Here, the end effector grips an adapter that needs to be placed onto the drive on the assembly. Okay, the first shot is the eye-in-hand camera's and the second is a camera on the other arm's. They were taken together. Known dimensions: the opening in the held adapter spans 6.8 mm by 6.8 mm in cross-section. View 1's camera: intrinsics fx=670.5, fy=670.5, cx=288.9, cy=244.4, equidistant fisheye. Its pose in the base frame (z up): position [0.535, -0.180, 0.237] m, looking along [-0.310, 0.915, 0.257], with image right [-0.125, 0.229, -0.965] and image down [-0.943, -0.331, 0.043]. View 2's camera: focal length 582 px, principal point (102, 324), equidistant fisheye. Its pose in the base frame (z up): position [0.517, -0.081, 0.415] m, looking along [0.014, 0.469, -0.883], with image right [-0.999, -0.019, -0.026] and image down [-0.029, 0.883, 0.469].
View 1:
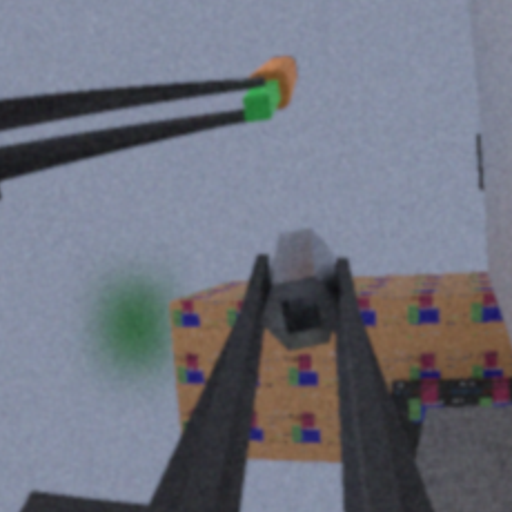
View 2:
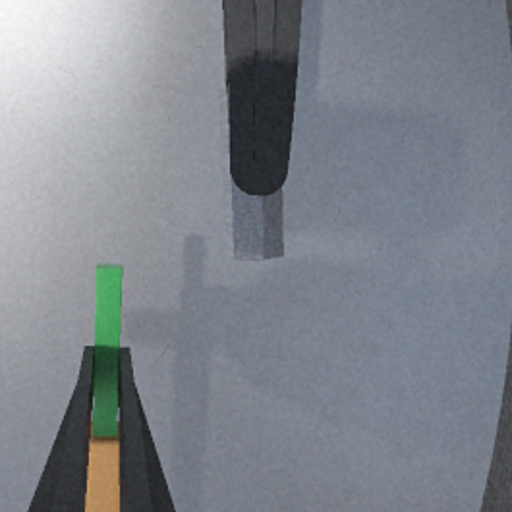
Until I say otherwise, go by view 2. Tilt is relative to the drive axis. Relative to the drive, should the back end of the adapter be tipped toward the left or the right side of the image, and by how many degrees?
Toward the right side, 5.1 degrees
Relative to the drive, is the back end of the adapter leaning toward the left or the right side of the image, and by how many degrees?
Toward the left side, 5.1 degrees
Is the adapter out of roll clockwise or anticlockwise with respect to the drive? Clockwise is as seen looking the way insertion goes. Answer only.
anticlockwise
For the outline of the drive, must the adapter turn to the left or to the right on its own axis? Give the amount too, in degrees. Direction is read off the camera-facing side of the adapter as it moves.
5.2° left
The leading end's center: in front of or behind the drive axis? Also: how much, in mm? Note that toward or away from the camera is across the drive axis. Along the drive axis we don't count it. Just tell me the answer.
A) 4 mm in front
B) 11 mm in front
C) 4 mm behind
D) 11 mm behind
D
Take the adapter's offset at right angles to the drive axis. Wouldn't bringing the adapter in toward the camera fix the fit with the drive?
Yes
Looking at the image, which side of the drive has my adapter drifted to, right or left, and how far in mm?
Right, 36 mm
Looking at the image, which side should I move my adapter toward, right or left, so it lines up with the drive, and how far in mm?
Left, 36 mm
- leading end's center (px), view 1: (301, 256)
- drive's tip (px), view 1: (257, 108)
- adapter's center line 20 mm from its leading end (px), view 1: (301, 279)
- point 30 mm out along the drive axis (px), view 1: (245, 126)
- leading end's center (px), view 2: (254, 256)
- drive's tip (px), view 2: (109, 266)
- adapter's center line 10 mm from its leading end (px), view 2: (253, 217)
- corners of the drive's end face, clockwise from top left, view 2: (96, 263), (122, 264), (122, 269), (96, 268)
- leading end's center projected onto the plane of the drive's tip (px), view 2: (253, 267)
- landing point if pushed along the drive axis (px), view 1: (301, 252)
